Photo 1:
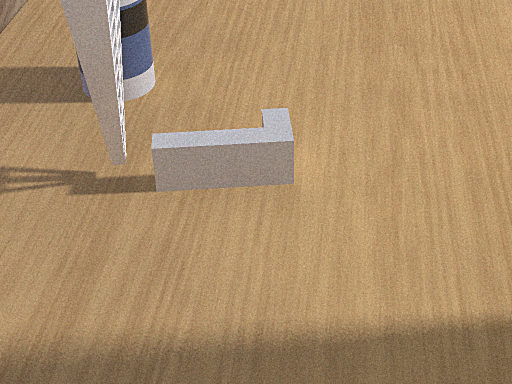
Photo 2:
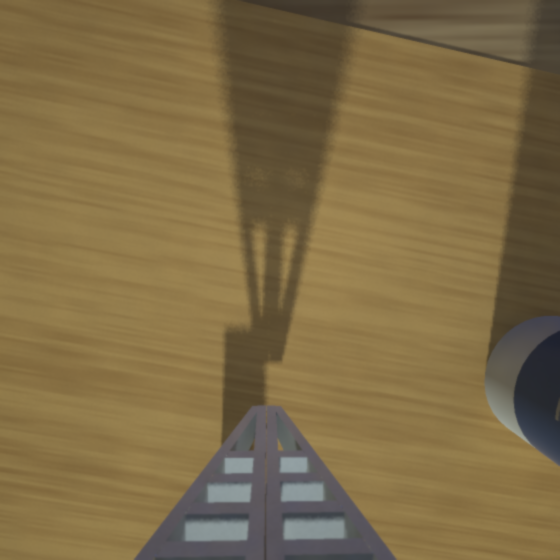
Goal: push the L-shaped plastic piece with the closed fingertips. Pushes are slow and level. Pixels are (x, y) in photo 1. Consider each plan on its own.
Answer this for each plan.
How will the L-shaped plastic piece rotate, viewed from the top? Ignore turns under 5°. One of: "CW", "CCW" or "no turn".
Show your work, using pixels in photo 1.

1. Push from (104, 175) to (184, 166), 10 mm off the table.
Center of mass: (234, 154)
The line of the push goes through the center of mass.
That leaves almost no lever to turn it.
Answer: no turn

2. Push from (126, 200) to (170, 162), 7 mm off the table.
Center of mass: (234, 154)
Looking along the push, its line passes 32 mm left of the center of mass.
Pushing on the left turns it clockwise.
Answer: CW

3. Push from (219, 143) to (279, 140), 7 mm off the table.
Center of mass: (234, 154)
Looking along the push, its line passes 22 mm left of the center of mass.
Pushing on the left turns it clockwise.
Answer: CW

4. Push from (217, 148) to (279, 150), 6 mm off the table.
Center of mass: (234, 154)
Looking along the push, its line passes 17 mm left of the center of mass.
Pushing on the left turns it clockwise.
Answer: CW

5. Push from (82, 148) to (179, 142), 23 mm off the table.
Center of mass: (234, 154)
The line of the push goes through the center of mass.
That leaves almost no lever to turn it.
Answer: no turn

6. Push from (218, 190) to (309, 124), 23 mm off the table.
Center of mass: (234, 154)
Looking along the push, its line passes 23 mm right of the center of mass.
Pushing on the right turns it counterclockwise.
Answer: CCW

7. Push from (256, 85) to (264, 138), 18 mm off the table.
Center of mass: (234, 154)
Looking along the push, its line passes 16 mm left of the center of mass.
Pushing on the left turns it clockwise.
Answer: CW

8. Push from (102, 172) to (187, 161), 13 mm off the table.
Center of mass: (234, 154)
The line of the push goes through the center of mass.
That leaves almost no lever to turn it.
Answer: no turn
